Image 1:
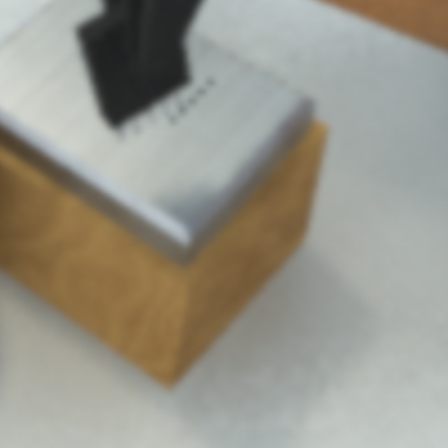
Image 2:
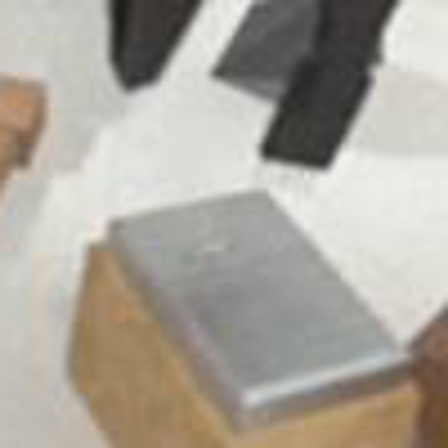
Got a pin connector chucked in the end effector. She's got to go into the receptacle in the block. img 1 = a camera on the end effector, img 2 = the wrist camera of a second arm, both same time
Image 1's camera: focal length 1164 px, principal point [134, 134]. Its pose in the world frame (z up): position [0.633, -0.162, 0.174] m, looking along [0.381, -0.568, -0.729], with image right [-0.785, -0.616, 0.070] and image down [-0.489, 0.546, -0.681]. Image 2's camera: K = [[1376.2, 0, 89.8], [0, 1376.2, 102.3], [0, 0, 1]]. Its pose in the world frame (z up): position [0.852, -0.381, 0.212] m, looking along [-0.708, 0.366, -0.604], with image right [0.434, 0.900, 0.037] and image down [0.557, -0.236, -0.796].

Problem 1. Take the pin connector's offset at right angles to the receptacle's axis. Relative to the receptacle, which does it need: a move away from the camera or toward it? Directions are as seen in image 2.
toward
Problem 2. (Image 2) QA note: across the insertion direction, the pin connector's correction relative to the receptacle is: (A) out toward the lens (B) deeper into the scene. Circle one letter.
A
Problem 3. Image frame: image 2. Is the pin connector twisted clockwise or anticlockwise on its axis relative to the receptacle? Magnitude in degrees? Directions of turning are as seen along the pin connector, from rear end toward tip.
clockwise, 19 deg
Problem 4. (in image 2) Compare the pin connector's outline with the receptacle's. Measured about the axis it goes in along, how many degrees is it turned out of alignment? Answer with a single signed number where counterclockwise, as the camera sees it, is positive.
-19 degrees
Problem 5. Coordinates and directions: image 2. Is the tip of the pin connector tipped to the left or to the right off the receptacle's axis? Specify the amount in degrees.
left, 9 deg
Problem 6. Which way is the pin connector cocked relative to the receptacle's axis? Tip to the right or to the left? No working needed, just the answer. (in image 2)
left
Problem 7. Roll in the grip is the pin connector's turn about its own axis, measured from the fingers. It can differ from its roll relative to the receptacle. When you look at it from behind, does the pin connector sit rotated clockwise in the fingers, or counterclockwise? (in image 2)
counterclockwise
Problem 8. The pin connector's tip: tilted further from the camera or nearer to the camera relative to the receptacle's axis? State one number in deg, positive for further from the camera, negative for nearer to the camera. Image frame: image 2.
-3
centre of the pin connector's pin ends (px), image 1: [151, 123]
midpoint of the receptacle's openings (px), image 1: [192, 100]
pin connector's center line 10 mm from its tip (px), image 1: [142, 84]
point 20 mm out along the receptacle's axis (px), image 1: [197, 14]
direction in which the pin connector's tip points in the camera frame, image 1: [0.14, 0.54, 0.83]
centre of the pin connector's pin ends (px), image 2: [280, 187]
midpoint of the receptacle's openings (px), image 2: [211, 251]
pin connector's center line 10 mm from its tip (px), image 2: [300, 144]
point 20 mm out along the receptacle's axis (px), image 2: [233, 164]
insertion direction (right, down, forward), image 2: [-0.14, 0.82, 0.56]
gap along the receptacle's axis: 9.9 mm
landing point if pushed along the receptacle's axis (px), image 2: [268, 229]
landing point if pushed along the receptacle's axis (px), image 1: [151, 163]
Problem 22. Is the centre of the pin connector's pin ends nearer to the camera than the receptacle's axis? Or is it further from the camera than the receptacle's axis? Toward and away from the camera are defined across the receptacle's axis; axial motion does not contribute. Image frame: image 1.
nearer
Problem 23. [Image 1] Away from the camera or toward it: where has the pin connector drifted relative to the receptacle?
Toward it
